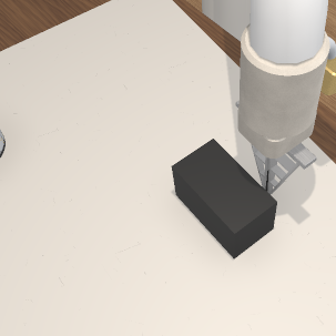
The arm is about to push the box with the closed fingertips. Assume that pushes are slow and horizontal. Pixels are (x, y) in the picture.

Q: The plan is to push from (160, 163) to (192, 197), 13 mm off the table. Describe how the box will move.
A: It slides, and turns counterclockwise by about 15° (seen from above).
